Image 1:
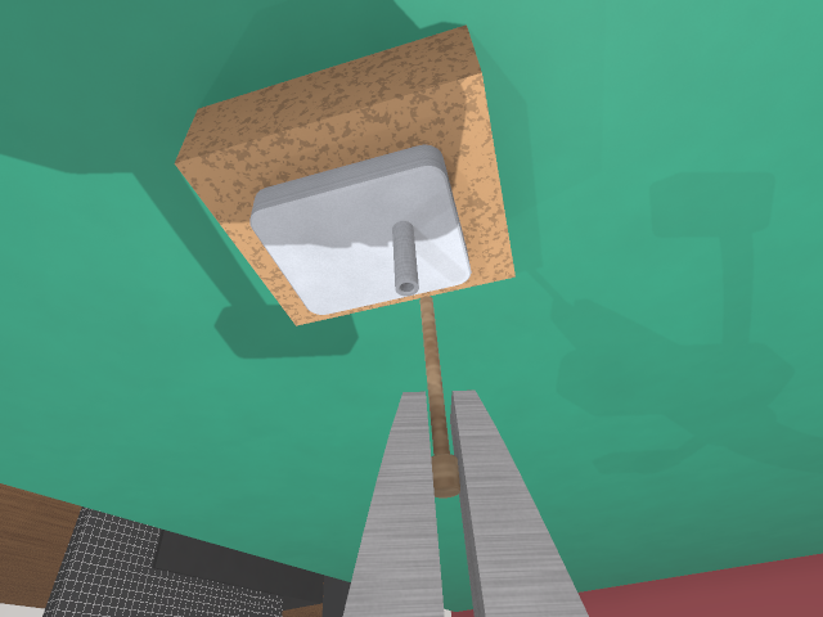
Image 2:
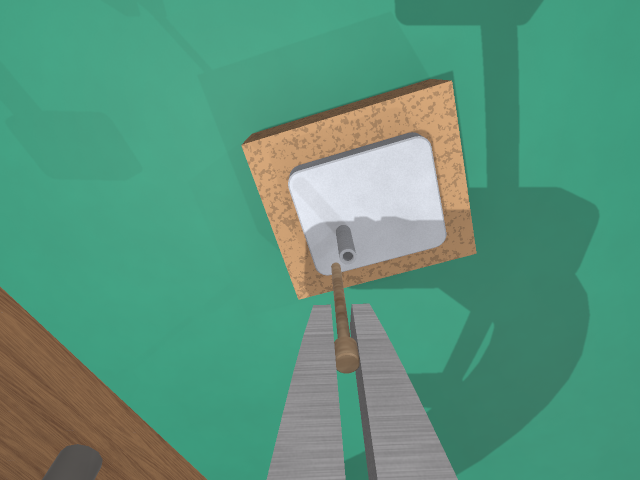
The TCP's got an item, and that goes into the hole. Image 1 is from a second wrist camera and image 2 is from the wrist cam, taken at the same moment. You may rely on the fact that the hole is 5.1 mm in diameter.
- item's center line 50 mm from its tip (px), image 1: (439, 428)
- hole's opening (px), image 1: (407, 288)
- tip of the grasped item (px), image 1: (426, 299)
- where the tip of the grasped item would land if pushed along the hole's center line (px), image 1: (424, 284)
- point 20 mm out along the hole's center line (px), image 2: (351, 276)
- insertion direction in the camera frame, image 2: [-0.02, -0.40, 0.91]

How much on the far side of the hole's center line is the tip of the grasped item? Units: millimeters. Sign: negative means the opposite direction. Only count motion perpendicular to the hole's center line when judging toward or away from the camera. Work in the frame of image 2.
0.6
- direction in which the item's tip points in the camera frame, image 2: [-0.02, -0.40, 0.91]

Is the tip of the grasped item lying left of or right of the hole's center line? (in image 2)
left

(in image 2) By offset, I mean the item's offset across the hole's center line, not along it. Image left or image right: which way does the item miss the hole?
Image left
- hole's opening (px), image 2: (347, 256)
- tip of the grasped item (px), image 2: (335, 266)
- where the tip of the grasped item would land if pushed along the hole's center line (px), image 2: (335, 259)
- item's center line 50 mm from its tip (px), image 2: (343, 329)
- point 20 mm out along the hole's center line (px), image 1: (410, 331)
